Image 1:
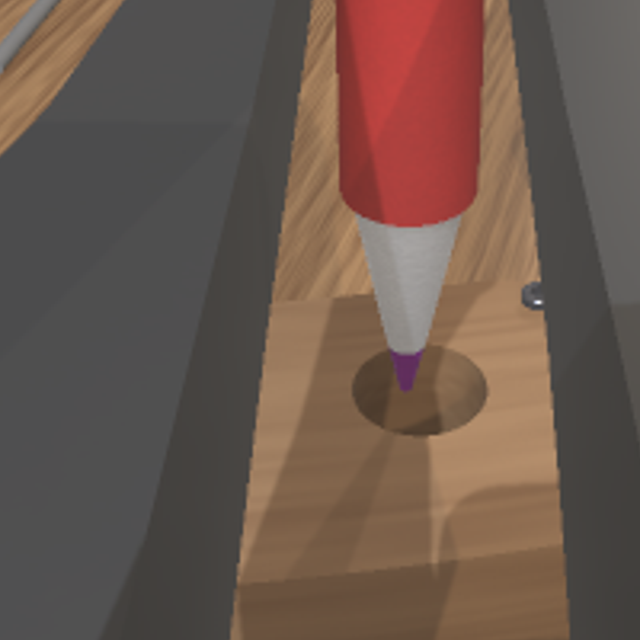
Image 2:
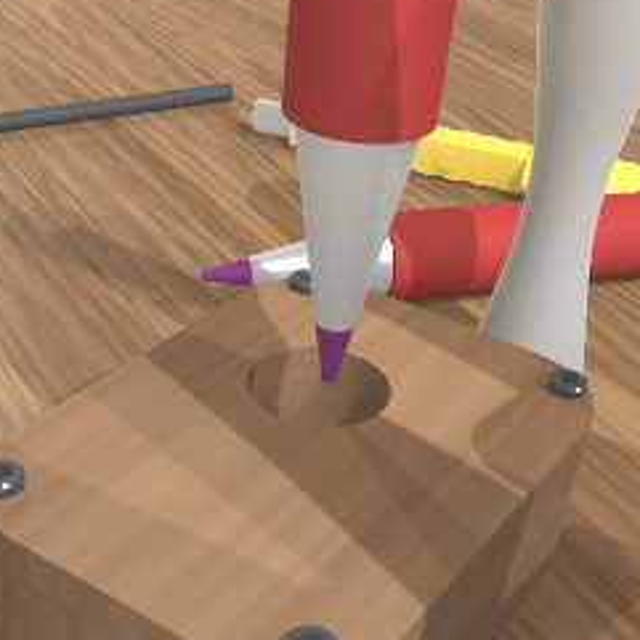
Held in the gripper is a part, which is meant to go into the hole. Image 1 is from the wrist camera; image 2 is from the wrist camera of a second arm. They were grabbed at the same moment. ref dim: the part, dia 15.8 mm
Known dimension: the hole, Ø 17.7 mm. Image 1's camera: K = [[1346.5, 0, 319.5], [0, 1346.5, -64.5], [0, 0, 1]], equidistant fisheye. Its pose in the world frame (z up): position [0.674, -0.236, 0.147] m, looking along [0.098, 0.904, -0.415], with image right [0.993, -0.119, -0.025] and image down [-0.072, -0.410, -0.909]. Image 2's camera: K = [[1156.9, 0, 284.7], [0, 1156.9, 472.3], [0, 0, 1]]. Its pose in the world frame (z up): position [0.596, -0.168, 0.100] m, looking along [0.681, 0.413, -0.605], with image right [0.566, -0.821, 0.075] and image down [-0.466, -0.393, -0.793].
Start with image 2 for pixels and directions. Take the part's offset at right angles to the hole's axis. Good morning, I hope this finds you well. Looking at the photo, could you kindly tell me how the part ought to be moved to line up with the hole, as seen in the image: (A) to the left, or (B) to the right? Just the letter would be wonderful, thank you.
A

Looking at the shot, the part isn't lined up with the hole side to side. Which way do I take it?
Left

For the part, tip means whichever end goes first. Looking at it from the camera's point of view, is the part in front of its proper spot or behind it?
front
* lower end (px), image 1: (405, 387)
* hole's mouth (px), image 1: (419, 388)
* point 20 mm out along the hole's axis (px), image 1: (422, 270)
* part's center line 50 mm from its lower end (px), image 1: (410, 46)
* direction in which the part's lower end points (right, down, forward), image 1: [0.03, 0.91, 0.42]
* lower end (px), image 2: (328, 379)
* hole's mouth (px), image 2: (319, 385)
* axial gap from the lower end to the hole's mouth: 3 mm
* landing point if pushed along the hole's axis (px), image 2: (326, 400)
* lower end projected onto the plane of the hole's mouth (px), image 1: (405, 403)
